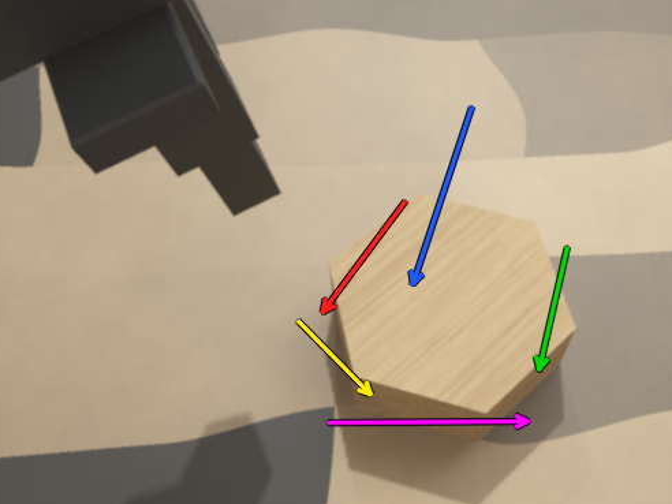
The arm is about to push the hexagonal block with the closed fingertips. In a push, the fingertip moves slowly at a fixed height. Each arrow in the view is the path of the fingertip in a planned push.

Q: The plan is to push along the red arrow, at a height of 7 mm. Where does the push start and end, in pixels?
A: From (404, 201) to (323, 311)

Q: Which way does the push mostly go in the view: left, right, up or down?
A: down

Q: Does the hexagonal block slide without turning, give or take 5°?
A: No
